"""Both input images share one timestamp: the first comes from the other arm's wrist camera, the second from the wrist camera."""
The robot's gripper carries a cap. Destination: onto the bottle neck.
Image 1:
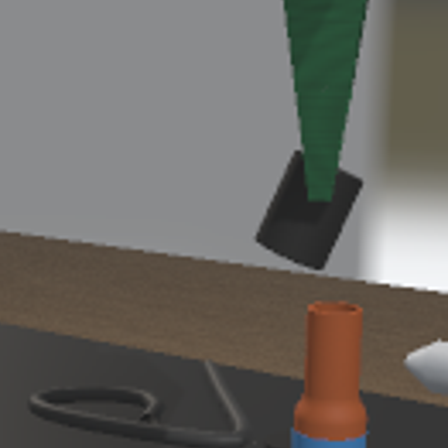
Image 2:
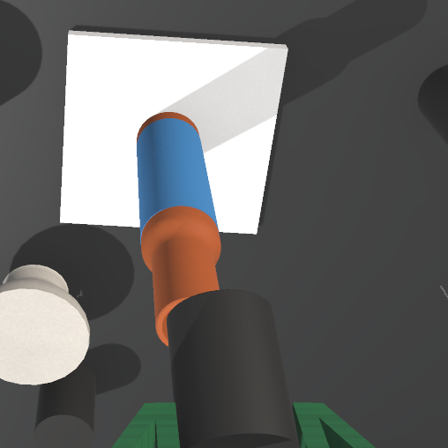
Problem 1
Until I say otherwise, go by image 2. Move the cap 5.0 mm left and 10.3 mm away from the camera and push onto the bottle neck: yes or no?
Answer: No. Swing the cap's rear end 22.4 degrees toward the camera, pivoting on its leading end. Then make that move, and slide it straight on.
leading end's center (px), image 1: [288, 254]
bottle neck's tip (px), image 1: [335, 307]
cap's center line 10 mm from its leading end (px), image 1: [307, 214]
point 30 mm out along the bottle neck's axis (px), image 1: [340, 173]
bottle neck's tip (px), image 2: [190, 326]
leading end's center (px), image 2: [219, 316]
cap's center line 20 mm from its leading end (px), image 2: [237, 442]
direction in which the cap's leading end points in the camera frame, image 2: [-0.04, -0.75, 0.66]
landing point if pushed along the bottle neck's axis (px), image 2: [212, 275]
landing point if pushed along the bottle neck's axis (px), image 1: [286, 302]
